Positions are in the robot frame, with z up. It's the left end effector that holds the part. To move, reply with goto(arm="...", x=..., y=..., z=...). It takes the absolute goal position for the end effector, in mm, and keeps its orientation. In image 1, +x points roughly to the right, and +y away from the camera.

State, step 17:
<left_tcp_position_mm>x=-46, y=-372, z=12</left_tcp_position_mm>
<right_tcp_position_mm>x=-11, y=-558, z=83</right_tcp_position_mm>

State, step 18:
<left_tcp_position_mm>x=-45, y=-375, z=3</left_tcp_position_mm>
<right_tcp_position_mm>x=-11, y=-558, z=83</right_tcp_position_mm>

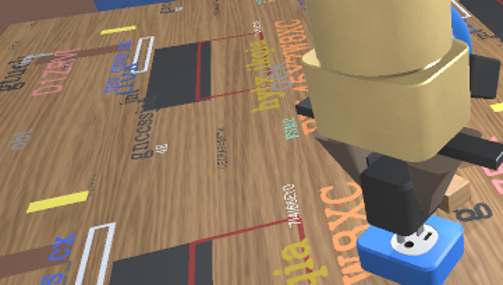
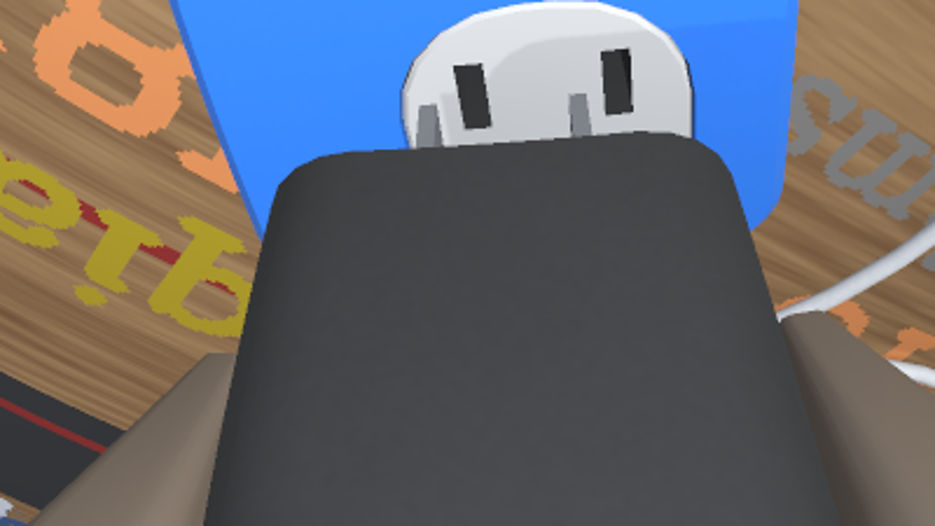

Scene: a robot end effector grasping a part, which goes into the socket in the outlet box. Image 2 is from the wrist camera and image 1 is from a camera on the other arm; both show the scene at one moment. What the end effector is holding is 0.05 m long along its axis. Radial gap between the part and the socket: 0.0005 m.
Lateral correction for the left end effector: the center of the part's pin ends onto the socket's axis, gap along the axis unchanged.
goto(arm="left", x=-41, y=-375, z=3)
